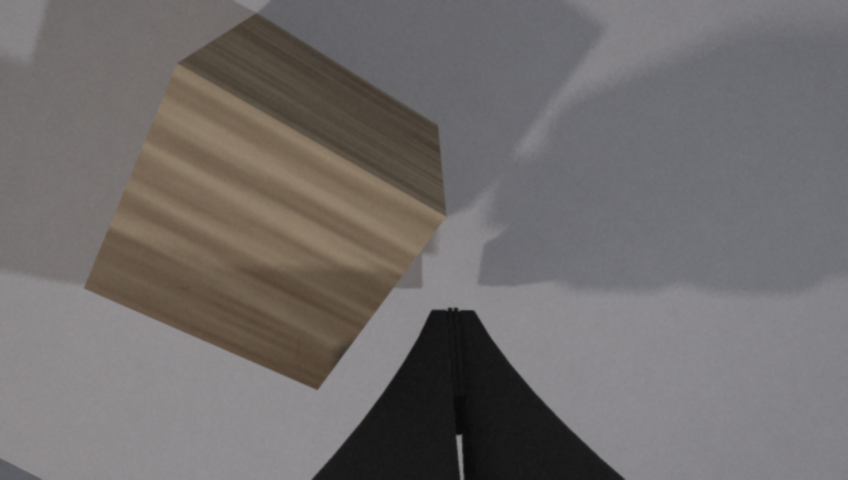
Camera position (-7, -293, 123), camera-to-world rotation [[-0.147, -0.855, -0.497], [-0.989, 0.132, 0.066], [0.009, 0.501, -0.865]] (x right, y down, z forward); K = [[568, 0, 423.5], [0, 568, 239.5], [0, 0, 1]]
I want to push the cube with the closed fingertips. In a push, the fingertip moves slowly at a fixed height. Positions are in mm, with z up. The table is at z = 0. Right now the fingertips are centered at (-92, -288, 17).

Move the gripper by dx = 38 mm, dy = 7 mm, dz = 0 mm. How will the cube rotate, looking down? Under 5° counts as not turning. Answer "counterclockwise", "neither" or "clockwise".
counterclockwise

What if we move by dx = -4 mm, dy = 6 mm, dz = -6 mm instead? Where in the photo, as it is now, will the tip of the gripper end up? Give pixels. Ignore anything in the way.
(426, 327)
